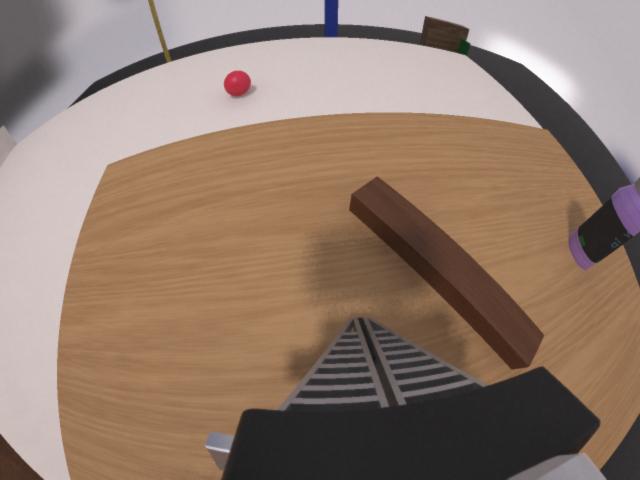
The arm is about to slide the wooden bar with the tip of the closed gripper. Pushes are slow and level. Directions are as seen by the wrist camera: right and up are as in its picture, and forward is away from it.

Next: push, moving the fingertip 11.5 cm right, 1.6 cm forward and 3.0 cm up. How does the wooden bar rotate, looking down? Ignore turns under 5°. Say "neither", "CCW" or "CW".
CCW

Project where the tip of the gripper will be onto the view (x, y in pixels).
(512, 256)

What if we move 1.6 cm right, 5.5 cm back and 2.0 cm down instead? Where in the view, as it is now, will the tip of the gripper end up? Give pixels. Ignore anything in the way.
(422, 414)

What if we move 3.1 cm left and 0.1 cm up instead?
(299, 320)
